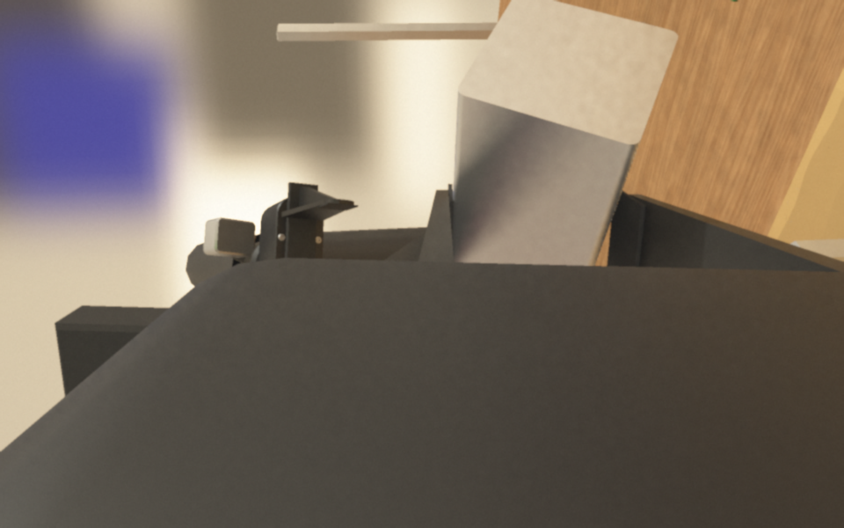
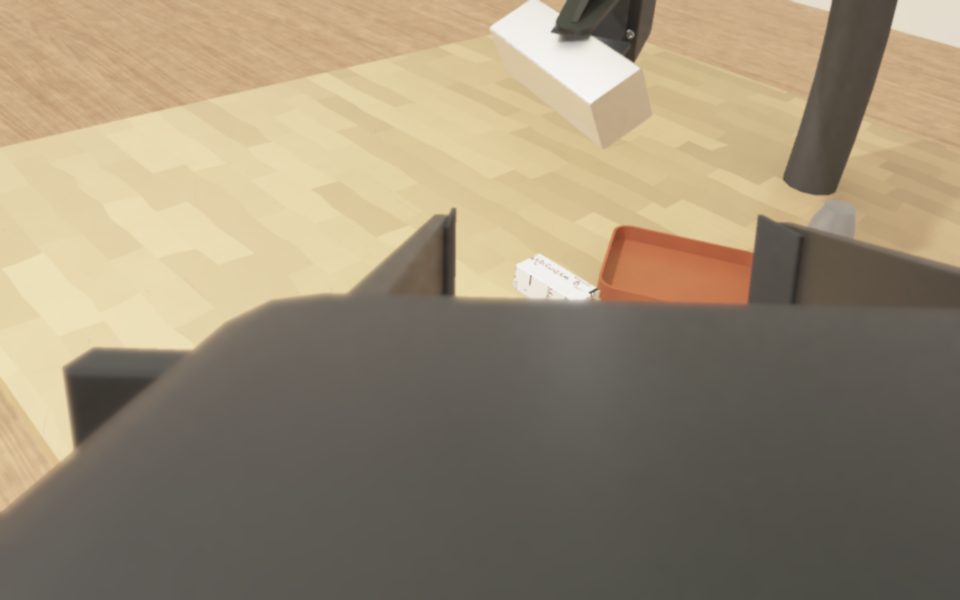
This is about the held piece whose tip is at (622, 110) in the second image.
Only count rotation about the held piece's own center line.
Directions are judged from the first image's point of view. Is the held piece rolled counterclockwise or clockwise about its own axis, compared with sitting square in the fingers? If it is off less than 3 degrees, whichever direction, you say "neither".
Clockwise
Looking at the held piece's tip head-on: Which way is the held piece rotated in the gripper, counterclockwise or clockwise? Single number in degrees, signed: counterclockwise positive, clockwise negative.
22
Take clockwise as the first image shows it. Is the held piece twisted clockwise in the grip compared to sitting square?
Yes
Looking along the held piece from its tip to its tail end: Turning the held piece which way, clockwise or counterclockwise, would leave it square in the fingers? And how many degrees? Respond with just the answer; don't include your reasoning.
Clockwise, 22 degrees
